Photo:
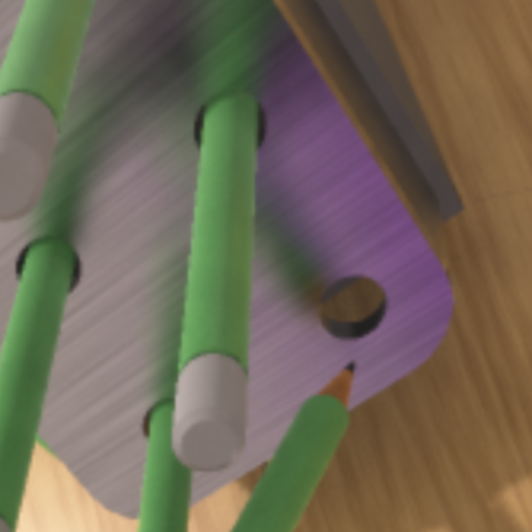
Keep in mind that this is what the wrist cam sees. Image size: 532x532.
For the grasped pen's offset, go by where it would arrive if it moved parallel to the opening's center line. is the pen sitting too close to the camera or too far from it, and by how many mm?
too far from the camera, 8 mm
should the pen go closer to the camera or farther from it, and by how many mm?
closer to the camera, 8 mm
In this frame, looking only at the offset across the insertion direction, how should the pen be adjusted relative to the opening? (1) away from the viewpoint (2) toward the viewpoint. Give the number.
2
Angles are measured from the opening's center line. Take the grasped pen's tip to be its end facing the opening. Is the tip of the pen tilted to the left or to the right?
The tip is tilted to the right.
